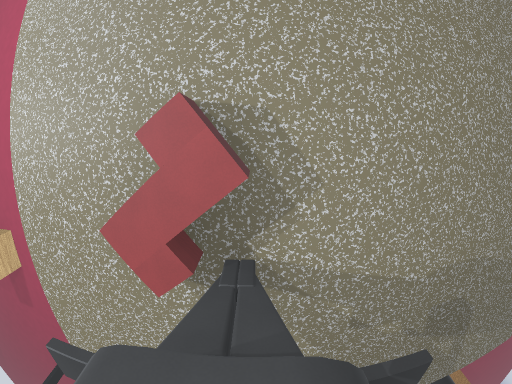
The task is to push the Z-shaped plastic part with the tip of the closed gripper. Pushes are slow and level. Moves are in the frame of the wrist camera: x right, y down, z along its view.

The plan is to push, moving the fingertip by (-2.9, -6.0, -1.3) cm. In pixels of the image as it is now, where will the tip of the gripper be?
(182, 164)

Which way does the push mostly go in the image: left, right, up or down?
up

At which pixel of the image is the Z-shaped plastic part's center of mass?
(171, 201)

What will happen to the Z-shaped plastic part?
It slides, and turns counterclockwise by about 30° (seen from above).
